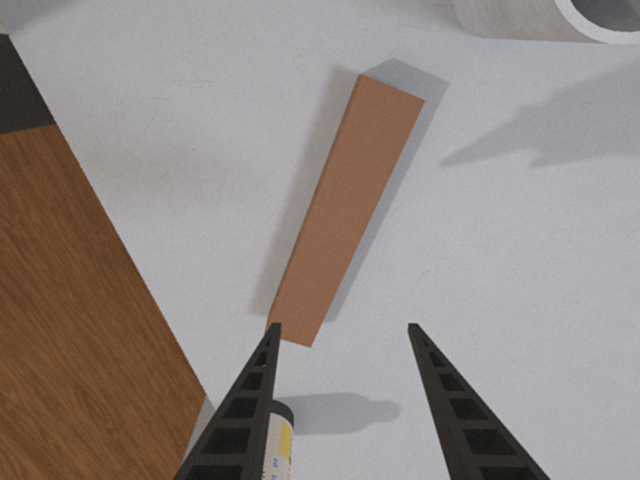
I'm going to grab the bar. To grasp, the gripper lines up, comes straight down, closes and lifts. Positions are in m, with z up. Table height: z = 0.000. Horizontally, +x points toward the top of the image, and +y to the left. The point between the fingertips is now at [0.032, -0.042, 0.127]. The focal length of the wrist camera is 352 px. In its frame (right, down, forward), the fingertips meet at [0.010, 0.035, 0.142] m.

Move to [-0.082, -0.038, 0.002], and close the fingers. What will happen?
The fingers miss it, and close on air.

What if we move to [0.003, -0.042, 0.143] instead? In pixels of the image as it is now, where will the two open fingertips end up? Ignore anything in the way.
[281, 408] and [408, 409]

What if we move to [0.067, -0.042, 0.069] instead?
[289, 197] and [389, 197]

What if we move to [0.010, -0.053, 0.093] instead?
[312, 317] and [410, 318]

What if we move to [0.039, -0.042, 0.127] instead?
[280, 313] and [409, 313]

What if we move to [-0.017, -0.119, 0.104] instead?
[438, 371] and [535, 371]

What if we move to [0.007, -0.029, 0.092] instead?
[266, 320] and [363, 321]

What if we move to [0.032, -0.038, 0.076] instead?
[283, 264] and [379, 264]
